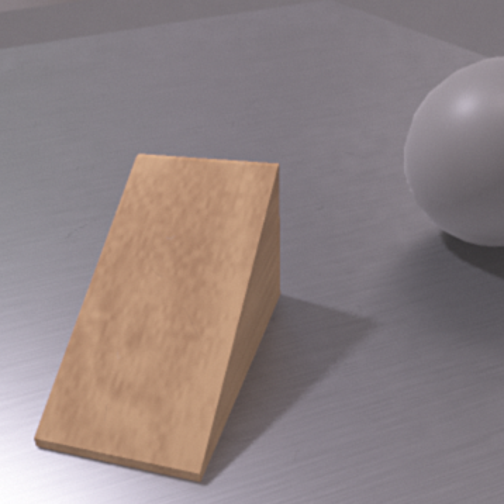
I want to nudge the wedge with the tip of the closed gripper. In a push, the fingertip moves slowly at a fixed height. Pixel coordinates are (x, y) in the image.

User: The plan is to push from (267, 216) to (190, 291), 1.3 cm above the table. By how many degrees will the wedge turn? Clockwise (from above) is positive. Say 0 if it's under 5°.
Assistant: 0
